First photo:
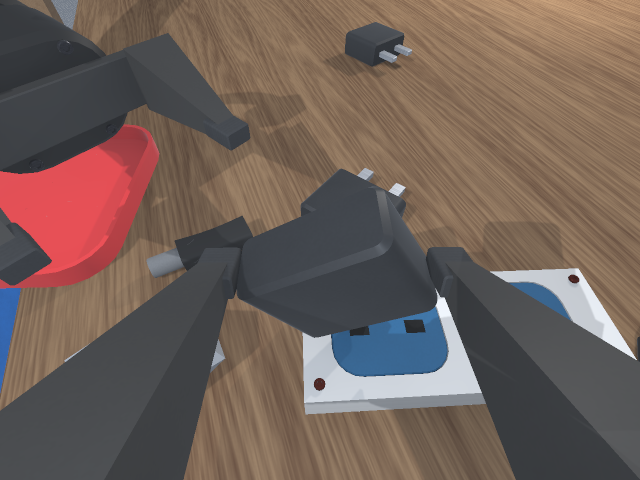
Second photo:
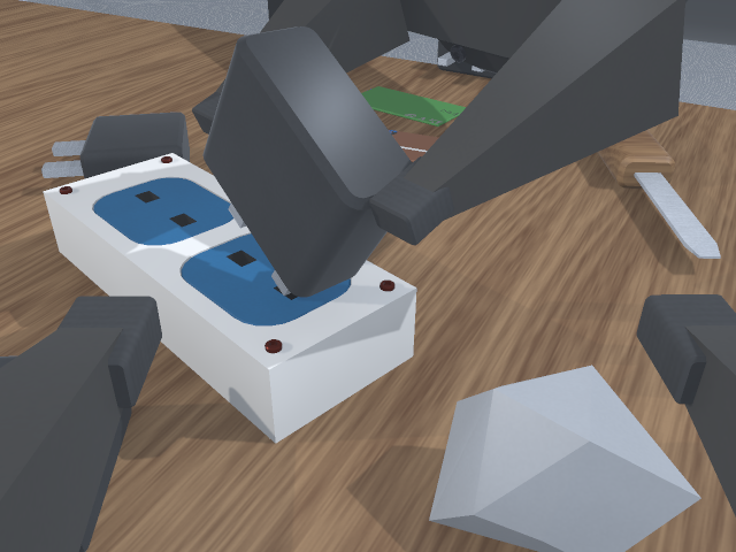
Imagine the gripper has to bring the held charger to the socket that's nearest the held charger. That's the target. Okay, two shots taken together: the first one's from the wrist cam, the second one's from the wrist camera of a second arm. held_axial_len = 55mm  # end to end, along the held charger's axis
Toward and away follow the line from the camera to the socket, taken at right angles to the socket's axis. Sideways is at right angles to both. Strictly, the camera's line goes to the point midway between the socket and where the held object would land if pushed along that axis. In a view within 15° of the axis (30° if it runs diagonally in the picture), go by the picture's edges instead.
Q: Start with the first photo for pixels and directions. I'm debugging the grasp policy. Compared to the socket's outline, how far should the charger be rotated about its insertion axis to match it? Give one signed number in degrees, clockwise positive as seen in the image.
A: -2.2°
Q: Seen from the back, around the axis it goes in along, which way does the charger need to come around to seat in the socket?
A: Counterclockwise
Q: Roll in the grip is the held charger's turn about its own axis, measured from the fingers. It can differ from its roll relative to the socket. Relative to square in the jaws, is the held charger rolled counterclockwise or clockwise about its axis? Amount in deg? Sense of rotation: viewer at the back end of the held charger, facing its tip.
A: 0.3° counterclockwise
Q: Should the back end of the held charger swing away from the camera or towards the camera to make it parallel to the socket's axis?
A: away
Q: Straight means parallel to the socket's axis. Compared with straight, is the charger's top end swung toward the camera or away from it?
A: The top end is swung toward the camera.
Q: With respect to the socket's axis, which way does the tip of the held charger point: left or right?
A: right
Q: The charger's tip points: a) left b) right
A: b
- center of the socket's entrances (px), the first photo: [386, 327]
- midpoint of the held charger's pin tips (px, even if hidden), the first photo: [385, 314]
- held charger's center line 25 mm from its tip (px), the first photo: [355, 288]
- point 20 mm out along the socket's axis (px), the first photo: [397, 304]
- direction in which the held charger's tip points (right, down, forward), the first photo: [0.53, 0.49, 0.69]
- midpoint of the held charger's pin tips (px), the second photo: [261, 250]
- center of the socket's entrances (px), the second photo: [264, 273]
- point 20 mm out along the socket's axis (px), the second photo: [259, 207]
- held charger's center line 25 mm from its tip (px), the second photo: [288, 194]
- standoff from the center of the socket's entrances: 8.7 mm
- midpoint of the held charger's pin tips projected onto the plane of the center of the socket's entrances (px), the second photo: [264, 278]
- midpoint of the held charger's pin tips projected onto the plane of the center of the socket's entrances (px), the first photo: [381, 323]
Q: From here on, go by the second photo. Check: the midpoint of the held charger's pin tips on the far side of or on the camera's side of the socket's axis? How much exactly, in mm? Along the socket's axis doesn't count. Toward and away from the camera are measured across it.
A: 2.4 mm to the camera's side
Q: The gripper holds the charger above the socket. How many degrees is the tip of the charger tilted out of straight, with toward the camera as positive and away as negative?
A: -28.3°
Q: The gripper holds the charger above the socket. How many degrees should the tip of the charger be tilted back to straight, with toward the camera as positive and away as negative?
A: +28.3°
